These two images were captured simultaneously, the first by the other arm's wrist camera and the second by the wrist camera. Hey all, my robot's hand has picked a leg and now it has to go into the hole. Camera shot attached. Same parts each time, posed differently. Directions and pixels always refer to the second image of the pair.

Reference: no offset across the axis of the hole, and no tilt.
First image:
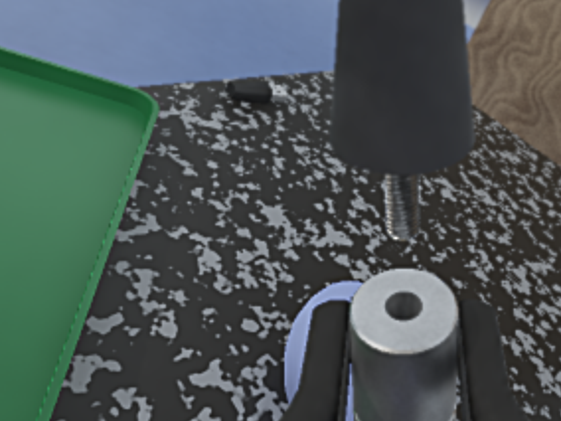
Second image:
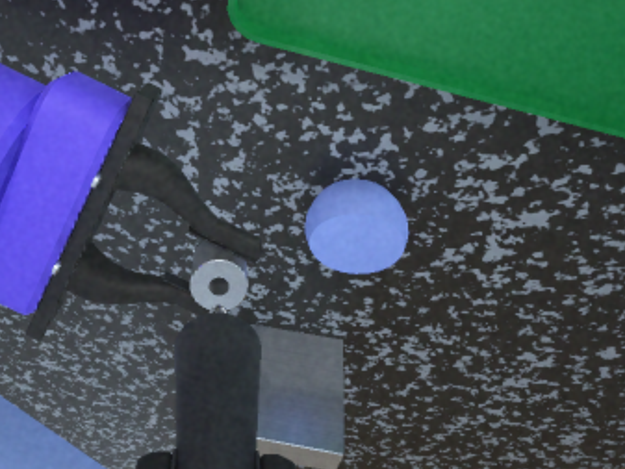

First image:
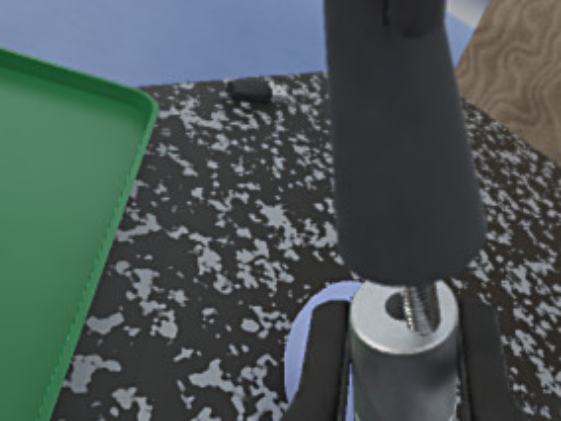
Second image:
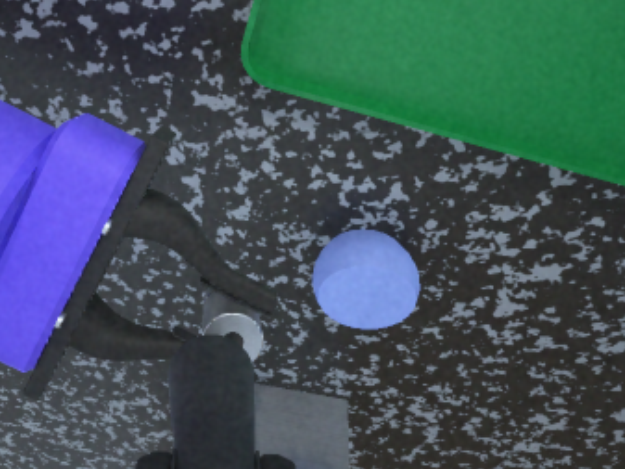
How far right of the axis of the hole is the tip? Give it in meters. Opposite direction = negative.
-0.007
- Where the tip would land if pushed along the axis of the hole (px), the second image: (209, 342)

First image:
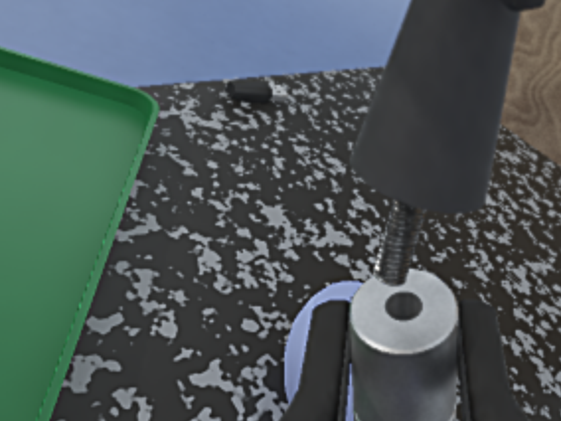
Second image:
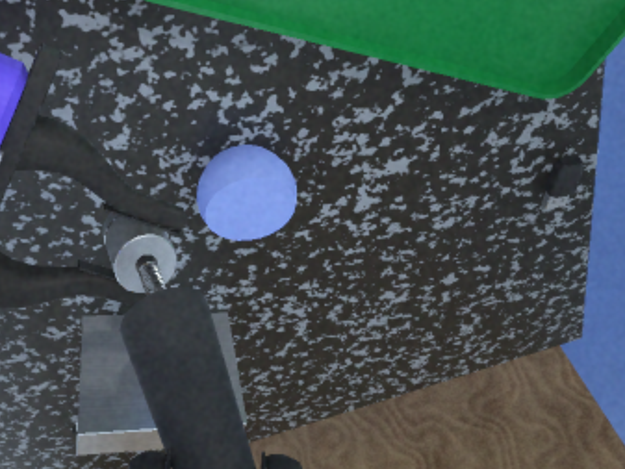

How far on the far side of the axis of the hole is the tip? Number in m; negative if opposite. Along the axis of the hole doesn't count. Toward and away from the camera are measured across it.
-0.003
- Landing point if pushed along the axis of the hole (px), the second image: (142, 255)

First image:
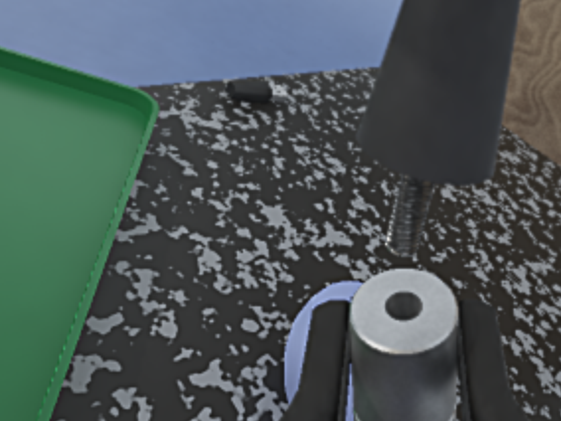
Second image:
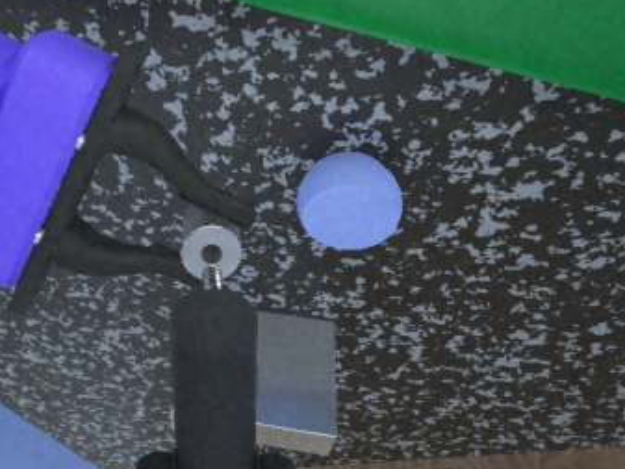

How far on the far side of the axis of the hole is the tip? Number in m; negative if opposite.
0.000

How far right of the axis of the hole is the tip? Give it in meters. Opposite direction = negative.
0.000
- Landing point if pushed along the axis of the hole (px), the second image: (211, 253)
